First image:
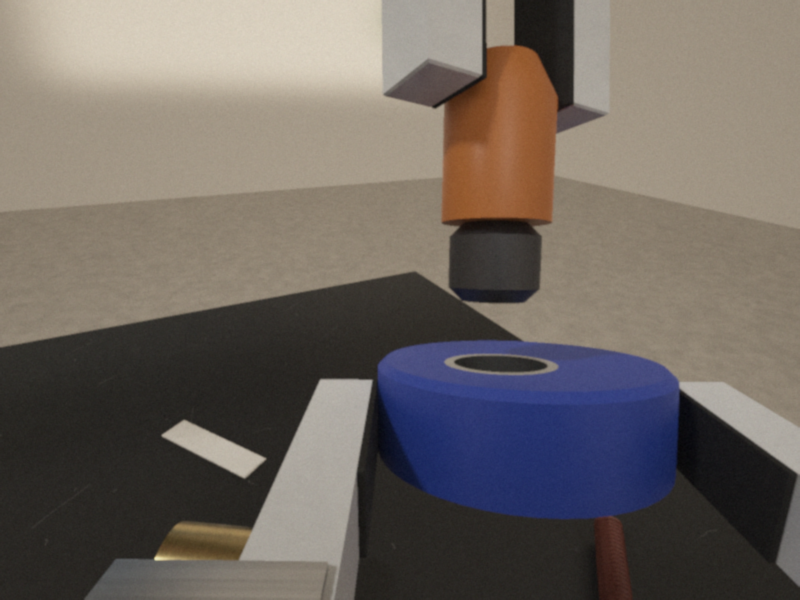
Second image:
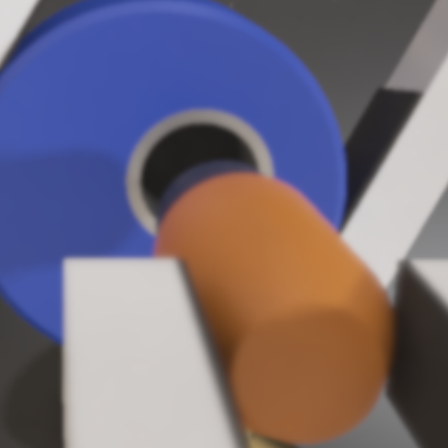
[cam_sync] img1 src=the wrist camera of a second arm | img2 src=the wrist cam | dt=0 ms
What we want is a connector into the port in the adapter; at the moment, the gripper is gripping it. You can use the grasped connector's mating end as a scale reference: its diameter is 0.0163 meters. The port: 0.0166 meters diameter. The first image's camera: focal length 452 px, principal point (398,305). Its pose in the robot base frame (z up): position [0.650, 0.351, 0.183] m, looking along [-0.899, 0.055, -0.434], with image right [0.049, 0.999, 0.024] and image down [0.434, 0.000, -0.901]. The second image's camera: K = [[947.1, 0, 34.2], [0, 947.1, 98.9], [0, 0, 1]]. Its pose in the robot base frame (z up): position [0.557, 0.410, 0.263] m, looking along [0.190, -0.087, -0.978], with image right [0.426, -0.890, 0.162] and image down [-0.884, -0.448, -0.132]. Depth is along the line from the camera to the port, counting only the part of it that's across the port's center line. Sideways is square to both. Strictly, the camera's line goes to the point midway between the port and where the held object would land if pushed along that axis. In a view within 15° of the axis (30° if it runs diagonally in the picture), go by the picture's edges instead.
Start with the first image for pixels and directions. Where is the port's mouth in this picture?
(499,363)
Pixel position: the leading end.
(492,301)
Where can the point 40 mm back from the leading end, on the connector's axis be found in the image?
(500,72)
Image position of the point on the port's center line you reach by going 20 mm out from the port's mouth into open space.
(501,252)
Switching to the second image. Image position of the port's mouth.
(199,180)
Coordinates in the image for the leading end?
(217,218)
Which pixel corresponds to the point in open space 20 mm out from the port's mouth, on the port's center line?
(226,231)
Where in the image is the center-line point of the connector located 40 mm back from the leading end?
(303,365)
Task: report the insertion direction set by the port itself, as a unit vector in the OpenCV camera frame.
[0.01, -0.21, 0.98]
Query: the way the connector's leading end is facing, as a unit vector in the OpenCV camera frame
[0.01, -0.19, 0.98]
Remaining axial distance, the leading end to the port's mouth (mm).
11.3 mm
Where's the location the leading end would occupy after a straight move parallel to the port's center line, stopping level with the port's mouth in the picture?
(203,191)
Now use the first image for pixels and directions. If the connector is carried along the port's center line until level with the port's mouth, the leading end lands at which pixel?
(491,362)
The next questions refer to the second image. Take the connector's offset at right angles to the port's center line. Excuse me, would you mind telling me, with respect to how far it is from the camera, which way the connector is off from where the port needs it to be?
Too far from the camera
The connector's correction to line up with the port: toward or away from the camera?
Toward
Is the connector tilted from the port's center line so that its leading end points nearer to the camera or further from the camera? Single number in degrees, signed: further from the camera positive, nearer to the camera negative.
1.4
